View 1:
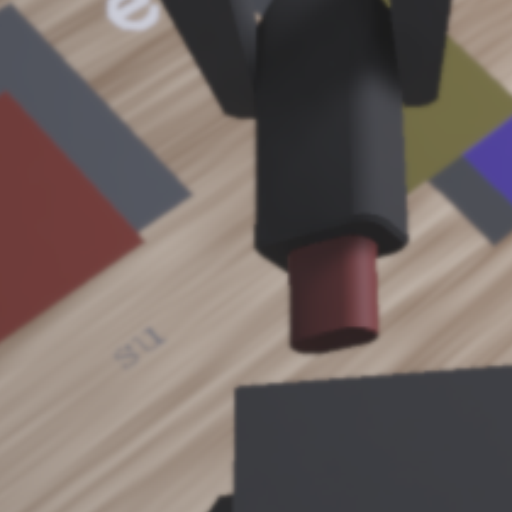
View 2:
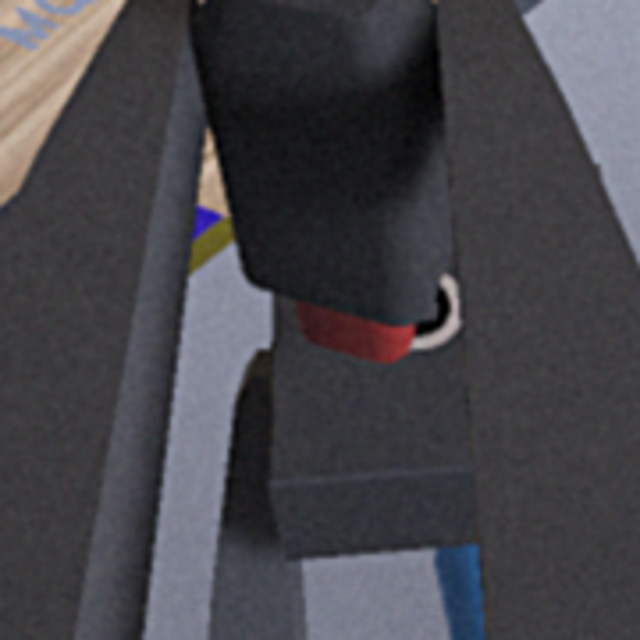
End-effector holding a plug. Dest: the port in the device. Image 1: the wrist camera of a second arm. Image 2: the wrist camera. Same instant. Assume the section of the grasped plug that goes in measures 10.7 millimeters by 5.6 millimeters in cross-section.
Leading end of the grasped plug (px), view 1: (334, 342)
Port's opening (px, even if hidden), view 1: (369, 422)
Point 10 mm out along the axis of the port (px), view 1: (366, 340)
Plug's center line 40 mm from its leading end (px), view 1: (328, 43)
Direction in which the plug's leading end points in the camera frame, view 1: [0.07, 0.92, -0.38]
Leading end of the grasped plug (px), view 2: (356, 327)
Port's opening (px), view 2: (392, 309)
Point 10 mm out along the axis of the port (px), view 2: (385, 252)
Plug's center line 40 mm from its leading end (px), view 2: (317, 45)
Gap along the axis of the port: 7.7 mm
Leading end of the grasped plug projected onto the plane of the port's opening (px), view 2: (362, 370)
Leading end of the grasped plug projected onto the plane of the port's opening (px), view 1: (335, 408)

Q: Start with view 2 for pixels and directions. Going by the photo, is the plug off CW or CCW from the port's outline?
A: It's off 22° CW.

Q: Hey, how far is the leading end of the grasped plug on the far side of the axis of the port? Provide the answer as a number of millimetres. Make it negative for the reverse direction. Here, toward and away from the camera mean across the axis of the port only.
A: -5.6

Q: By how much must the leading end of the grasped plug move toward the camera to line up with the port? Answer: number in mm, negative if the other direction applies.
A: -5.6

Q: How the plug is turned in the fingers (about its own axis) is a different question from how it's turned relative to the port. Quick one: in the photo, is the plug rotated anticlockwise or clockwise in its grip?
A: It's rotated clockwise in its grip.

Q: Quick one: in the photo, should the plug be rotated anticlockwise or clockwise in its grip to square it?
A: It should be rotated anticlockwise in its grip.
